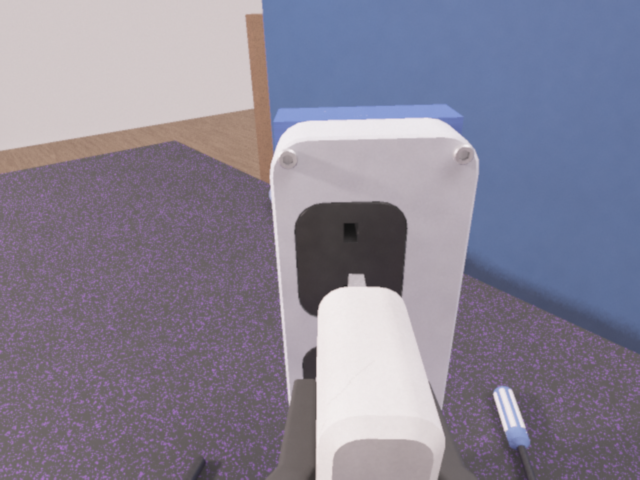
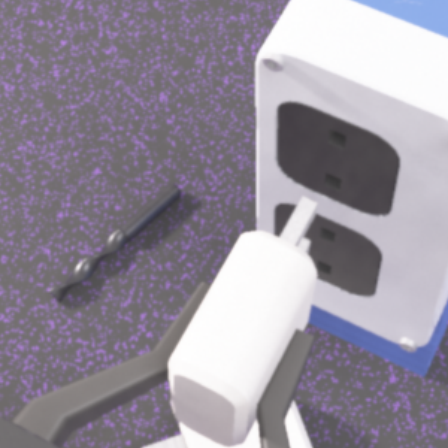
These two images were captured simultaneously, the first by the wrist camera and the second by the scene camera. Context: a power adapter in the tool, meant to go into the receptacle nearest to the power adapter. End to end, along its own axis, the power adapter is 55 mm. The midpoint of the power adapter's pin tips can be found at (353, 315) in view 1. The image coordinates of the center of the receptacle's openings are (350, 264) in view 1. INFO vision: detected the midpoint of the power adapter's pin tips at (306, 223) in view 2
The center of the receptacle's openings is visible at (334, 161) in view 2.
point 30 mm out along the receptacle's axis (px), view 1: (358, 326)
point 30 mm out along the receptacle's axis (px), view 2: (283, 256)
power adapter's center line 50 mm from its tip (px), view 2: (214, 392)
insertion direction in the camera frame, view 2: [0.46, -0.75, 0.47]
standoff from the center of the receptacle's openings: 15.7 mm
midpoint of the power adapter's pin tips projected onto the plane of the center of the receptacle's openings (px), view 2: (332, 175)
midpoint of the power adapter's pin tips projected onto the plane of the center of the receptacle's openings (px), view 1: (349, 284)
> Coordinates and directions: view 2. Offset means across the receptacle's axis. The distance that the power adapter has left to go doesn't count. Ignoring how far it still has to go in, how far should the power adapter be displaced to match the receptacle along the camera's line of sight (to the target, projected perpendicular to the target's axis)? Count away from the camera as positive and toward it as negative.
-7.4 mm
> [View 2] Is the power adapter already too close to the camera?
No
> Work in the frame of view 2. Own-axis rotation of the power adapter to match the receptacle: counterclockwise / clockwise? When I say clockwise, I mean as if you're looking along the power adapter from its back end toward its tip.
counterclockwise
